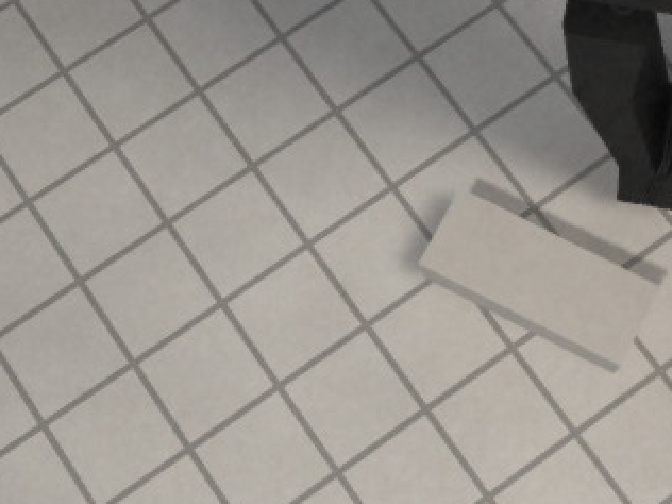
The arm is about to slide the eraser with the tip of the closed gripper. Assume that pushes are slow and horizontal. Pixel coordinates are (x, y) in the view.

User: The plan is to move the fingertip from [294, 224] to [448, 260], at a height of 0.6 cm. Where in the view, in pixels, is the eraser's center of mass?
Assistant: [537, 281]

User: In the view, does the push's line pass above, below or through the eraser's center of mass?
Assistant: Through it

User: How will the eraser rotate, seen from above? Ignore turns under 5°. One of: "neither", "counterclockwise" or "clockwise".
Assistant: neither
